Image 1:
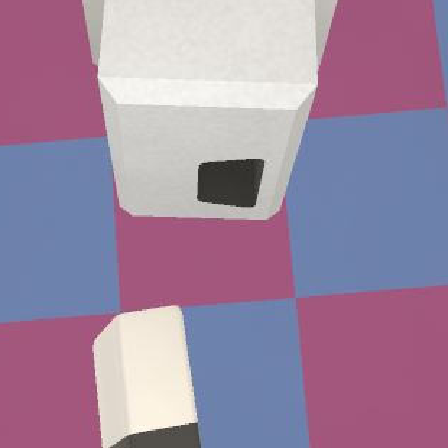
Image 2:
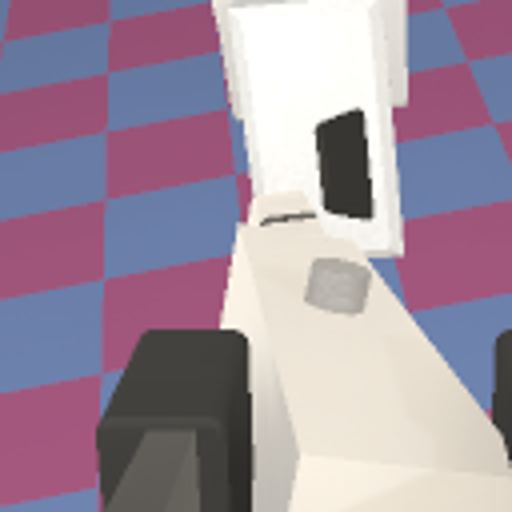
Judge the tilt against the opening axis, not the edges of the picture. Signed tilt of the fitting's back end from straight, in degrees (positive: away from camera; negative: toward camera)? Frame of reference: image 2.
-3°
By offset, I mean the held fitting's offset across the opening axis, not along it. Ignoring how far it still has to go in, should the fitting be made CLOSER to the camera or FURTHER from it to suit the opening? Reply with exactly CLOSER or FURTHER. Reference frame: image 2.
CLOSER
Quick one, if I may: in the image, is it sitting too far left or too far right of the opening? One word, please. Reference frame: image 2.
left
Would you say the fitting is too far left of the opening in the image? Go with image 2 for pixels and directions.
Yes
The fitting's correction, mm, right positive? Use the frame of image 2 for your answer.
8.9 mm
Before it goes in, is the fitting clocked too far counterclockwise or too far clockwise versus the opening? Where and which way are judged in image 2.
clockwise
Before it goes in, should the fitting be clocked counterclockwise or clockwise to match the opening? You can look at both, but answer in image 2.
counterclockwise
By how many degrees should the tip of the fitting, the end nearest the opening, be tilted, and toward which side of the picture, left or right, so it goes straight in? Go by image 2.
10° to the right
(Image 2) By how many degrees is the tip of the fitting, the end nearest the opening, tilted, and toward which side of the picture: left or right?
10° to the left
